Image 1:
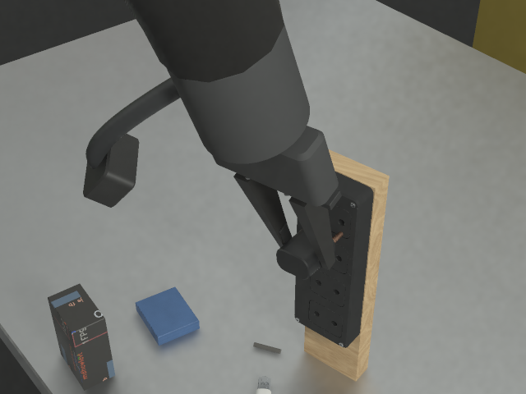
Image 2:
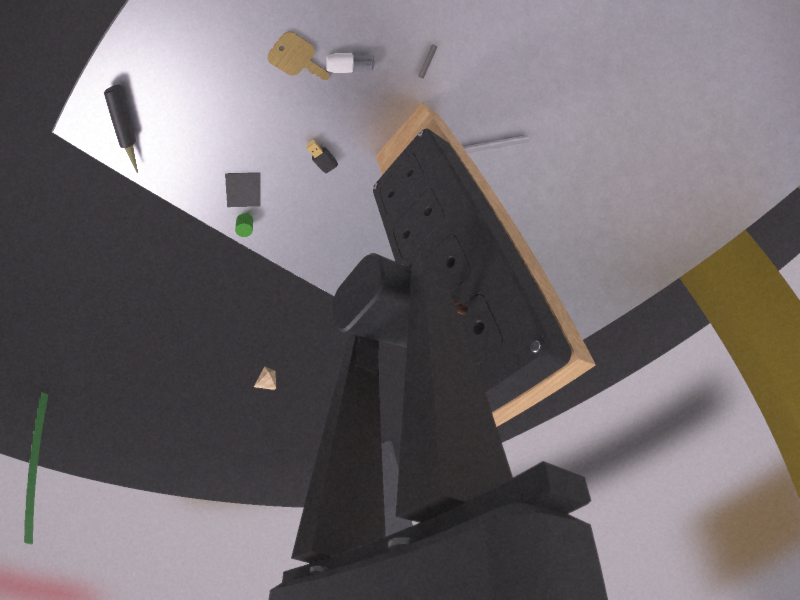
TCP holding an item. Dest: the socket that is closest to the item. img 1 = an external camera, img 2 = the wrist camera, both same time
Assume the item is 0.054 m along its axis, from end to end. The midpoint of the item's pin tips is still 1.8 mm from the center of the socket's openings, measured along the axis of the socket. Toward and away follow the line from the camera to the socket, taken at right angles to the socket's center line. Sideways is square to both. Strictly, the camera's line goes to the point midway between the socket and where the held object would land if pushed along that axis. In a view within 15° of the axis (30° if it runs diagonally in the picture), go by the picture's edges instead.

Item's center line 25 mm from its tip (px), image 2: (410, 310)
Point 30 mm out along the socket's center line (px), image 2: (414, 325)

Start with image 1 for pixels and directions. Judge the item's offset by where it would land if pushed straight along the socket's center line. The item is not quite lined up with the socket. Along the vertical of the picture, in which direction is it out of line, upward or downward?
Downward
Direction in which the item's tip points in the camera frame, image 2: [0.75, 0.25, 0.61]

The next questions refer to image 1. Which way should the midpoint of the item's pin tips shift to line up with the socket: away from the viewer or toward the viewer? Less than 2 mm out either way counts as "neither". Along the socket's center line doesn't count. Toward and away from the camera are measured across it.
Toward

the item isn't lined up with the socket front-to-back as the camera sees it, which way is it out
back, away from the camera
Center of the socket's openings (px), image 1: (331, 217)
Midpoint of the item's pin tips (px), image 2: (450, 323)
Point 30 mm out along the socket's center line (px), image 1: (309, 237)

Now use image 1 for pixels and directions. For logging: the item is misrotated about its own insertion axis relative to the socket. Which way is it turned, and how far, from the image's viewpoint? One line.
counterclockwise 3 degrees

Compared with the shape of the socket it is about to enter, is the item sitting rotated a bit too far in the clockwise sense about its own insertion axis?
No
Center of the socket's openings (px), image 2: (463, 339)
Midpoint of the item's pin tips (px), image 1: (331, 229)
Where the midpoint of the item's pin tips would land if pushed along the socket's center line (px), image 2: (453, 323)
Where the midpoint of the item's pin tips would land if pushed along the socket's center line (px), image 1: (332, 228)
